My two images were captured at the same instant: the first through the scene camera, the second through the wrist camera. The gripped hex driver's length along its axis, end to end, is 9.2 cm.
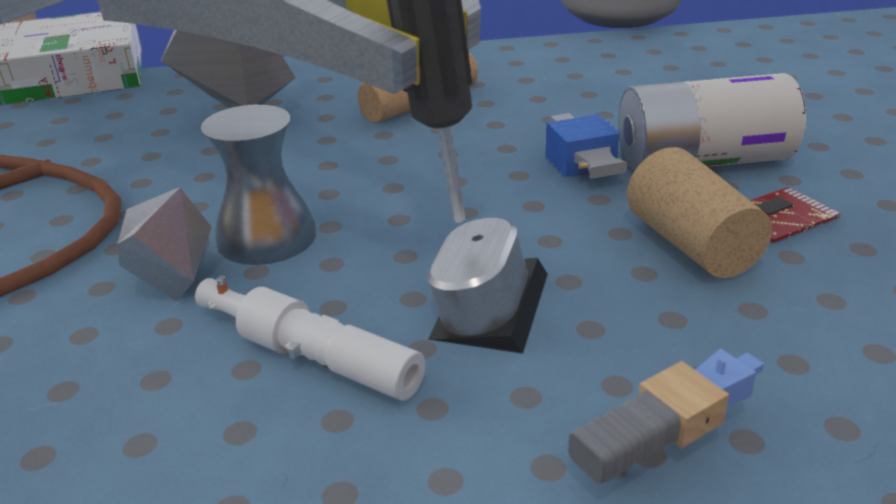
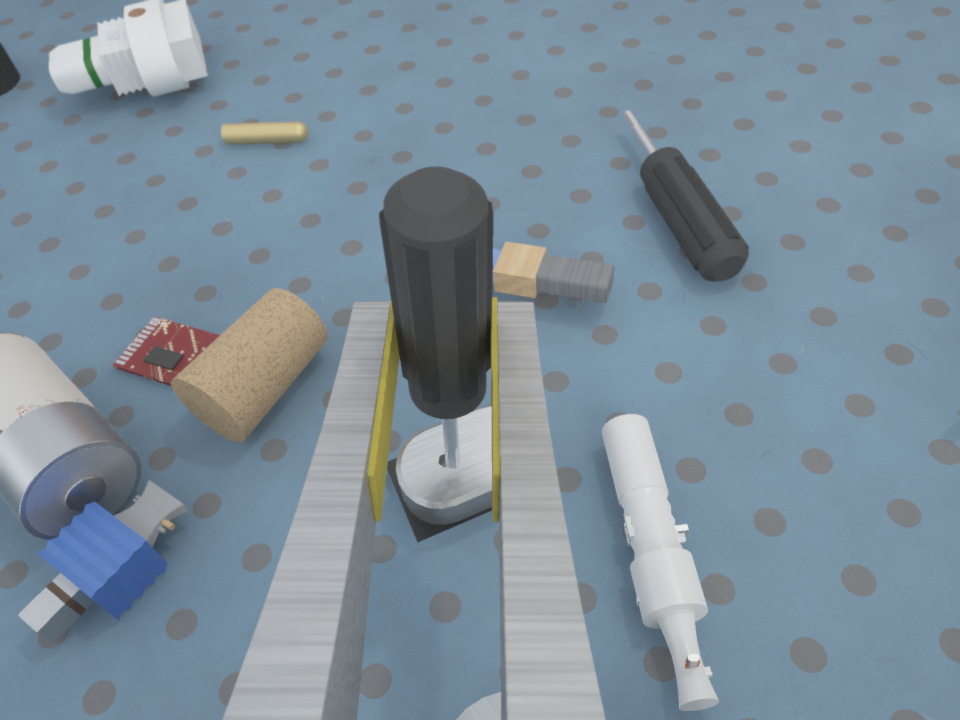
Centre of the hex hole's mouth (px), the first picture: (477, 238)
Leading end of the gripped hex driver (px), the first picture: (459, 219)
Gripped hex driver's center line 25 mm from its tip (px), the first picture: (447, 144)
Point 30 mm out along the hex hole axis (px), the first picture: (452, 147)
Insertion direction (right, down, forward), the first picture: [0.26, 0.85, 0.47]
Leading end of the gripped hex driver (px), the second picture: (452, 463)
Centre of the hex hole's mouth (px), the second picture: (445, 460)
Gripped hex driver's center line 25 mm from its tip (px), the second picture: (449, 411)
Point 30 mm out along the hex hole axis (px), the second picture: (440, 416)
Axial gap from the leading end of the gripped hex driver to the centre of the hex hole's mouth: 7.1 mm
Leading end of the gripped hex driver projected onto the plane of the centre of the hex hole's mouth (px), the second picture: (453, 472)
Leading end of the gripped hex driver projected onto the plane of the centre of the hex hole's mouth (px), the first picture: (465, 240)
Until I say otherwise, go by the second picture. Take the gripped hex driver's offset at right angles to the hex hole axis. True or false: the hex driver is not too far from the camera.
True
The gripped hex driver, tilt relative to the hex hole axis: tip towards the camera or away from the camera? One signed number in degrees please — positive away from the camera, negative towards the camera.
-8
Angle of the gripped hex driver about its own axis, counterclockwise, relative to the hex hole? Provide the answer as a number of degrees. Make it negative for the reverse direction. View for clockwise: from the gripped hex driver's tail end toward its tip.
-24
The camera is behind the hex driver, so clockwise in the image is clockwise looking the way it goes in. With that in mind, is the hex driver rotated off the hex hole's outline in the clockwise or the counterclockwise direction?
It's rotated off in the clockwise direction.
